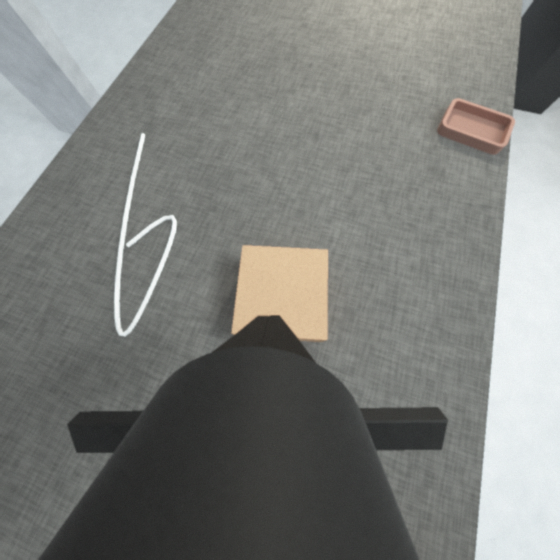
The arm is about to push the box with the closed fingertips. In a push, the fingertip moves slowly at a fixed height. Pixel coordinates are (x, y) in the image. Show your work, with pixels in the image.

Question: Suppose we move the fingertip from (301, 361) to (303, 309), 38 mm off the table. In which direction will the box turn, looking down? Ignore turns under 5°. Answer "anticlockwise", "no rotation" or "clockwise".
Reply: Center of mass: (282, 294)
Looking along the push, its line passes 24 mm right of the center of mass.
Pushing on the right turns it counterclockwise.
Answer: anticlockwise
